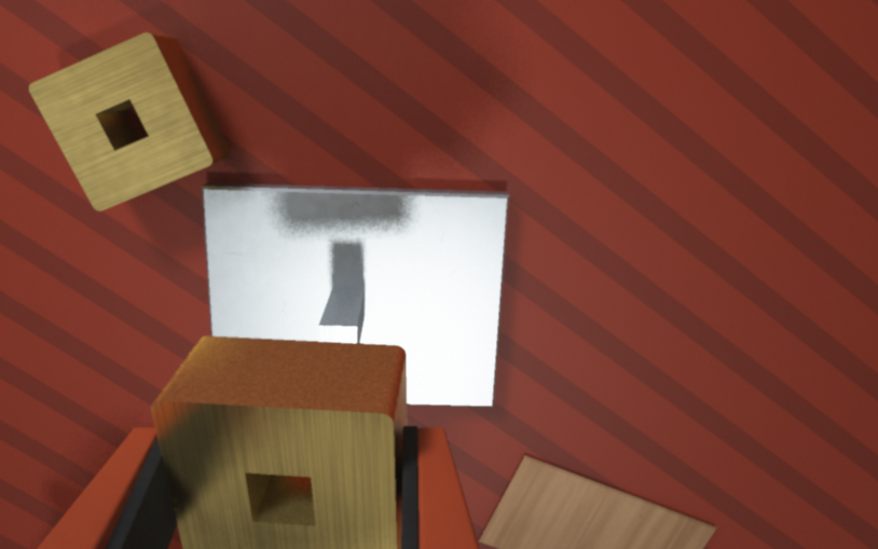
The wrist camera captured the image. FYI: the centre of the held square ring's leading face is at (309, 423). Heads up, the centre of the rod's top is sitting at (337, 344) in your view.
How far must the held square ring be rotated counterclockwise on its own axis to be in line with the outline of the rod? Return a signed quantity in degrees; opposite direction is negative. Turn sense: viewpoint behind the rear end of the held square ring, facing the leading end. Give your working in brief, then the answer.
Across its leading end, its midline runs from (213, 417) to (407, 429)
Matched to the rod, that would run from (212, 415) to (407, 431)
So it's rolled about 2° counterclockwise
Answer: -2

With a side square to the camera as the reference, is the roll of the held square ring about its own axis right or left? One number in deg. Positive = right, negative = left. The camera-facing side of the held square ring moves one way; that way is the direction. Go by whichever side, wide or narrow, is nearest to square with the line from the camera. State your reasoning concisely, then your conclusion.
Across its leading end, its midline runs from (213, 417) to (407, 429)
Square to the camera, that would run from (214, 390) to (402, 455)
So it's rolled about 20° left
Answer: -20

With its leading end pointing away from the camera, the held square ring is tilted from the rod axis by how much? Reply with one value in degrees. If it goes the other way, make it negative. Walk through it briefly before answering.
If it were straight, the held square ring would be seen about 32° from end-on
It's seen about 42° from end-on
Its rear end leans 42 - 32 = 10° farther from the camera, so its leading end points closer to the camera
Answer: -10

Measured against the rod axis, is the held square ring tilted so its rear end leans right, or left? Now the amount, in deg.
3° left

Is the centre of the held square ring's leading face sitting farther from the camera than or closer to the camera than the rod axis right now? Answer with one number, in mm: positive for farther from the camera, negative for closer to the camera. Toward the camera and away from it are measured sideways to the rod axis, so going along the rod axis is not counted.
-4.7

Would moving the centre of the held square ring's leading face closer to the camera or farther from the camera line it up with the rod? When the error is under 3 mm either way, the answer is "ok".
farther

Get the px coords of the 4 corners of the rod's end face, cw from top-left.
(318, 325), (356, 326), (356, 362), (318, 361)

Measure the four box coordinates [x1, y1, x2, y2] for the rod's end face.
[318, 325, 356, 362]

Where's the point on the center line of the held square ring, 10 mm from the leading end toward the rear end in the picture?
(293, 465)

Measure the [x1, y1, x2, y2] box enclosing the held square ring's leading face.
[198, 334, 408, 503]

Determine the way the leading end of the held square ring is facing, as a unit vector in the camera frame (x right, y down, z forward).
[0.10, -0.43, 0.90]

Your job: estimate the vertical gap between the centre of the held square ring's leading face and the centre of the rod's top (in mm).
44.7

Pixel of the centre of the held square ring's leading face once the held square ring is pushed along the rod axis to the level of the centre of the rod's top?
(337, 325)
